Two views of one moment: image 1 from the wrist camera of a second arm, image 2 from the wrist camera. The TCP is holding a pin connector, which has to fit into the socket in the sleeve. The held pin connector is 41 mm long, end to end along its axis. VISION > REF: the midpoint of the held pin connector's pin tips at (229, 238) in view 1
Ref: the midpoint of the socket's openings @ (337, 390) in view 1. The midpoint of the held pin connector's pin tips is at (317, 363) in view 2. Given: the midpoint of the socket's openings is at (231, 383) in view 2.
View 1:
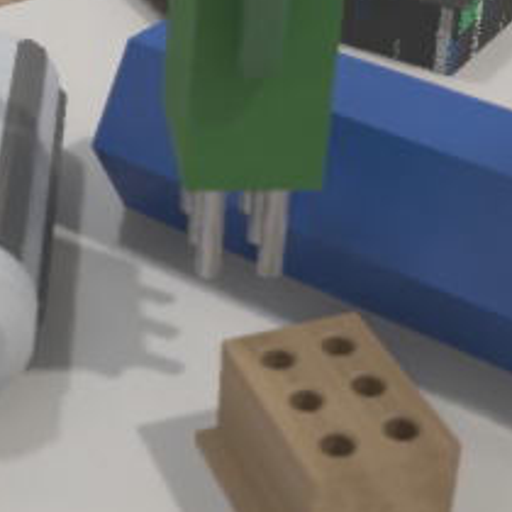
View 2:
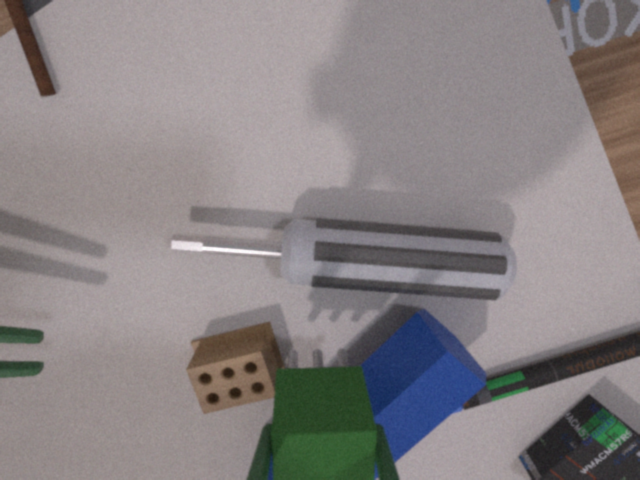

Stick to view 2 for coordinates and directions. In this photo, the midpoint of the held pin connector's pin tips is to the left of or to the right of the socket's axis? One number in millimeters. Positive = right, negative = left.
27
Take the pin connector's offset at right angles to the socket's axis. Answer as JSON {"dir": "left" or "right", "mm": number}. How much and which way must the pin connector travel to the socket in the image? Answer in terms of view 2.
{"dir": "left", "mm": 27}
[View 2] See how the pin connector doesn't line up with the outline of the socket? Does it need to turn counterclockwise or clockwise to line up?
counterclockwise
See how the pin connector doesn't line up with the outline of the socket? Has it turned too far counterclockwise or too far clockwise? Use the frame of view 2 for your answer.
clockwise
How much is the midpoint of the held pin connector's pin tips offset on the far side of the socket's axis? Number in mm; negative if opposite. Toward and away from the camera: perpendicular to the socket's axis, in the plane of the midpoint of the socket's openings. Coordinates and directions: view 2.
-13
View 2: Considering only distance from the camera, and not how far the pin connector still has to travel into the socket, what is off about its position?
It is too close to the camera
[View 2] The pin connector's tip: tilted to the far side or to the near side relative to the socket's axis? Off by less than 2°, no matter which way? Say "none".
none
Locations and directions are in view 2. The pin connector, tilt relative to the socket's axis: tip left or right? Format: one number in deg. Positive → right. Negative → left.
-2
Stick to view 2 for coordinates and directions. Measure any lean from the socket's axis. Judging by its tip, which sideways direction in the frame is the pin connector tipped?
Left
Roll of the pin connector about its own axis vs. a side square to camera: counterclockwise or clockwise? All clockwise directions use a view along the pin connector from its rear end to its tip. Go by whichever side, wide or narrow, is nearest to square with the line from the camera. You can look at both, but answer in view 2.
clockwise
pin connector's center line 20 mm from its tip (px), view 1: (241, 102)
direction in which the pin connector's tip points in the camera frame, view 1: [-0.08, 0.91, 0.41]
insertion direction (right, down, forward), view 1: [-0.06, 0.89, 0.45]
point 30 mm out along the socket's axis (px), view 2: (211, 449)
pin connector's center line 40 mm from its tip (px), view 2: (324, 459)
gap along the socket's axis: 2 mm
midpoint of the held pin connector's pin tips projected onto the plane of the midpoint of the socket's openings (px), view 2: (317, 360)
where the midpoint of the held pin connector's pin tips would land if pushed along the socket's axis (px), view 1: (228, 252)
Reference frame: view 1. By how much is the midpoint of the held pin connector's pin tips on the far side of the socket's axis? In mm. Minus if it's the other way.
26
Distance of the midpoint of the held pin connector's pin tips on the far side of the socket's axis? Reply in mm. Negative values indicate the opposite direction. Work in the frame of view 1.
26
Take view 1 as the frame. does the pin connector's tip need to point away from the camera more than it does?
yes
